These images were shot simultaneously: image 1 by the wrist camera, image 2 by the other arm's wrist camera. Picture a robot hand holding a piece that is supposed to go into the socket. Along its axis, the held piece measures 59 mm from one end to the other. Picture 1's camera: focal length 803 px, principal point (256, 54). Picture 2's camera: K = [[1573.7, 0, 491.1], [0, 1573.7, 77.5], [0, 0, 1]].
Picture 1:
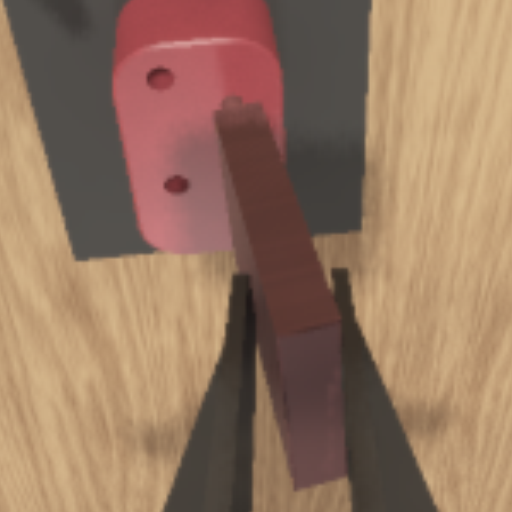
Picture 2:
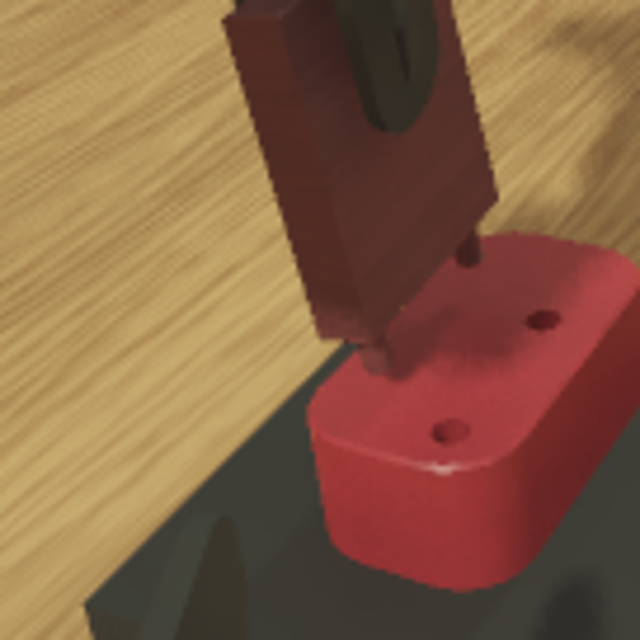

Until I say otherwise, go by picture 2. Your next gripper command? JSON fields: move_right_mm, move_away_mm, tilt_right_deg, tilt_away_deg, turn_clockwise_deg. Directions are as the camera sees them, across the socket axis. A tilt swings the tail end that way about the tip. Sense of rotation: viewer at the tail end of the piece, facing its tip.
{"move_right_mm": 9.7, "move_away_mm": -11.0, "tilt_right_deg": 7, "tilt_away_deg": -3, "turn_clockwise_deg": 2}
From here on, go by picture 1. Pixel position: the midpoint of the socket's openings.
(169, 134)
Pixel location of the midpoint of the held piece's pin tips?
(238, 158)
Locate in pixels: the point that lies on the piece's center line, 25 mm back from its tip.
(265, 246)
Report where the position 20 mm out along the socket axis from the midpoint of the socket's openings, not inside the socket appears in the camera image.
(169, 204)
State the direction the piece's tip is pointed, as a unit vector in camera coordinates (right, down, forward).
[-0.22, -0.55, 0.81]
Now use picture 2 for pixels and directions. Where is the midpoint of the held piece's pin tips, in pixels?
(427, 312)
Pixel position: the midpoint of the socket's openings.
(499, 373)
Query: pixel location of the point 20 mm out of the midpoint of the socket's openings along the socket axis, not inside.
(486, 259)
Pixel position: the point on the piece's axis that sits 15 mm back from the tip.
(404, 229)
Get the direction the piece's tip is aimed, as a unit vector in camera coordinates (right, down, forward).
[0.22, 0.90, 0.38]
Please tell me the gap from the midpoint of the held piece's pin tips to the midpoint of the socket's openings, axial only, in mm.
5 mm
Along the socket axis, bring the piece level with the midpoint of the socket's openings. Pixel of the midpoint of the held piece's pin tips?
(431, 340)
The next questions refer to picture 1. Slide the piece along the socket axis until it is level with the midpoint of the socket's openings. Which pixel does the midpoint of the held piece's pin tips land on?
(236, 141)
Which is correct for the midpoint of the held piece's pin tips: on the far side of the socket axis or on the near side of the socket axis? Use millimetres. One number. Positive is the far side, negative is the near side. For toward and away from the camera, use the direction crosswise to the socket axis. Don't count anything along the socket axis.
3
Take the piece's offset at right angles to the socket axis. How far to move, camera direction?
3 mm toward the camera.
